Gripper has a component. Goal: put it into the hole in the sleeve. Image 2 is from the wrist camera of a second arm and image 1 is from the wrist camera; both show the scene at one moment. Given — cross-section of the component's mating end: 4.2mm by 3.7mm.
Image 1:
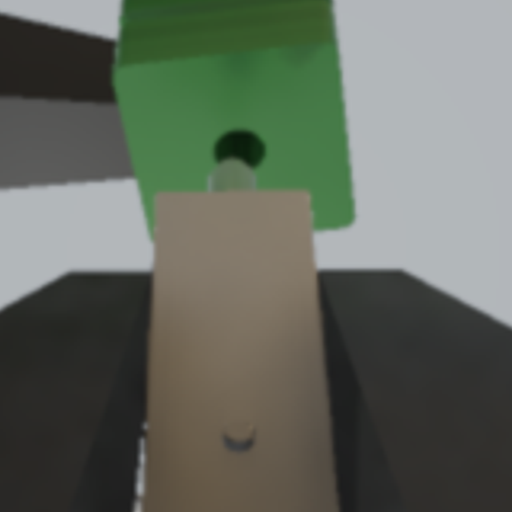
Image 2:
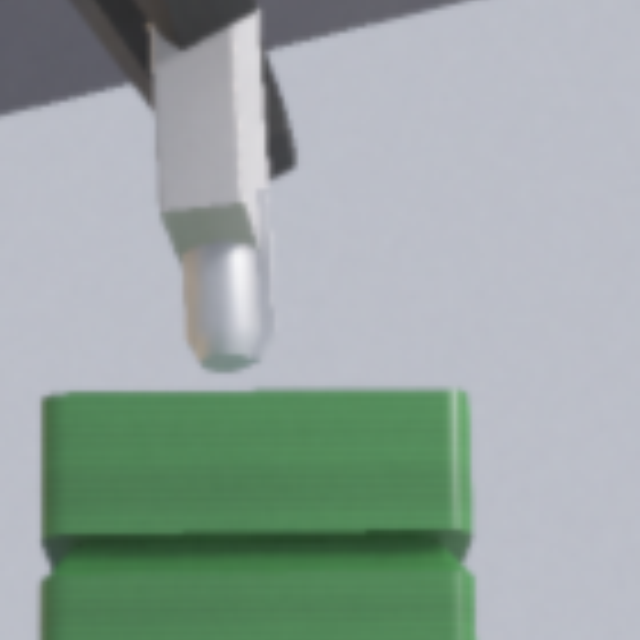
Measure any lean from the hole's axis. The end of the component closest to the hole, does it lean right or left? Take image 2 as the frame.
It leans right.
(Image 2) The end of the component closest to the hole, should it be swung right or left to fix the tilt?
It should be swung left.
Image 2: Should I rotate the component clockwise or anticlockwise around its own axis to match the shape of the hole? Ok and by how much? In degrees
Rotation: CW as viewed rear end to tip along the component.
Anticlockwise, 7 degrees
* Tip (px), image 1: [231, 171]
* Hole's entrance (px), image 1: [239, 151]
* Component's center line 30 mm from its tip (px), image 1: [239, 464]
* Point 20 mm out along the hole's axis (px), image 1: [243, 328]
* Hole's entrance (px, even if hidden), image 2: [255, 453]
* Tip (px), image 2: [226, 363]
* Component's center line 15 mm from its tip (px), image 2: [209, 63]
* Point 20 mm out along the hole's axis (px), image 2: [250, 50]
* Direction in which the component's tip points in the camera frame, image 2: [0.06, 0.99, -0.16]
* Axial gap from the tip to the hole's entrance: 4.2 mm
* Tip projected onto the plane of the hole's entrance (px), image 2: [227, 450]
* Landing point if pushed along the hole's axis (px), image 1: [231, 138]
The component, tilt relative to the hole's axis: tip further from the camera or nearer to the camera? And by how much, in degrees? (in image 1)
Further, 3 degrees
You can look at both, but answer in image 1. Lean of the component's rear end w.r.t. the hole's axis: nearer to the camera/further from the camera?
Nearer
